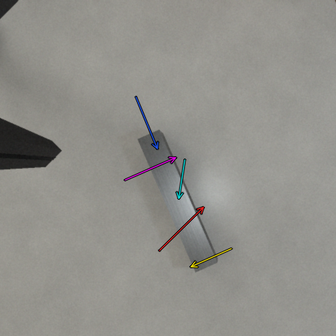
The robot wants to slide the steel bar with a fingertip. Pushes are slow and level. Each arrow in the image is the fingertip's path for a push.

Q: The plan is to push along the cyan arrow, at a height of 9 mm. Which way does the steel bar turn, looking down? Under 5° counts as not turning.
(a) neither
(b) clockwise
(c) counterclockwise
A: c
